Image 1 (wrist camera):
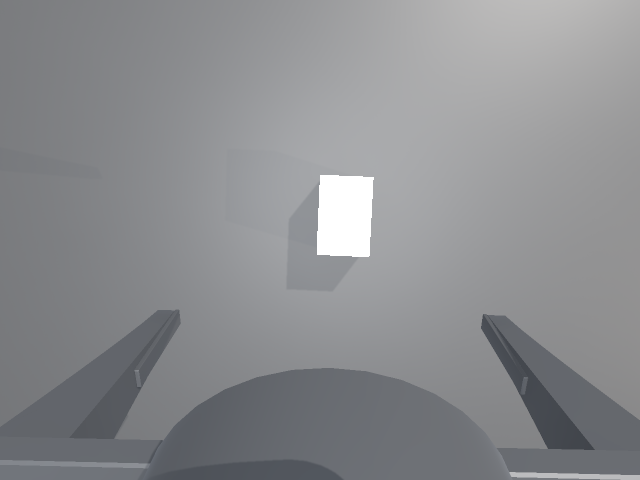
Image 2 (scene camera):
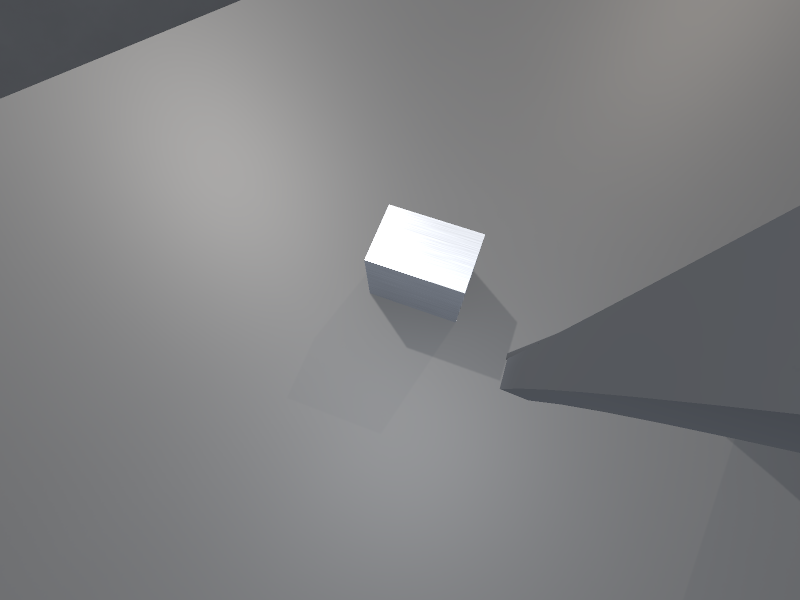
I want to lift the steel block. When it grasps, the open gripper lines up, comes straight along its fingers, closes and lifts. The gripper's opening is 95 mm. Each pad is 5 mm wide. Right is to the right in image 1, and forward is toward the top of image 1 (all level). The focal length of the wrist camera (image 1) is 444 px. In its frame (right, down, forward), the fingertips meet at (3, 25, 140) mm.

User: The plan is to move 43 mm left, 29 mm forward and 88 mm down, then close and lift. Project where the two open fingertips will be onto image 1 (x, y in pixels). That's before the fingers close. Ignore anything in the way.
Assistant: (154, 215) and (339, 217)

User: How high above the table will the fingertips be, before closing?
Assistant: 15 mm

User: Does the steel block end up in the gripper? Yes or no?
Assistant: No

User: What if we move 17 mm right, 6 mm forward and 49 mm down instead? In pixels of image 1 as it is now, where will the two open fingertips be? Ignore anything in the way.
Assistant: (258, 274) and (484, 277)

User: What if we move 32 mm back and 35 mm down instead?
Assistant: (212, 372) and (449, 376)

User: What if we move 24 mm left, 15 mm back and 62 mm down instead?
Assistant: (175, 313) and (382, 317)

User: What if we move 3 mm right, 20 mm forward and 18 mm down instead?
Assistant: (202, 246) and (473, 249)
